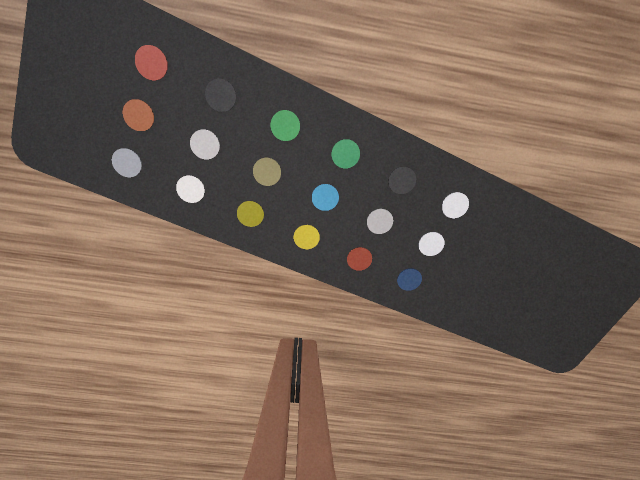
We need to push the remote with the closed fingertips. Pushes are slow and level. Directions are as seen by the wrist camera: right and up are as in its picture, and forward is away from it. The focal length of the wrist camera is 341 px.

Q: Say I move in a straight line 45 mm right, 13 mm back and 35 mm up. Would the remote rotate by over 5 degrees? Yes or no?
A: Yes

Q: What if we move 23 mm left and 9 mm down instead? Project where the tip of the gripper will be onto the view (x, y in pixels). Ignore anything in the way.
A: [228, 372]

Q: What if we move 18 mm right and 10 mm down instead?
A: [350, 376]
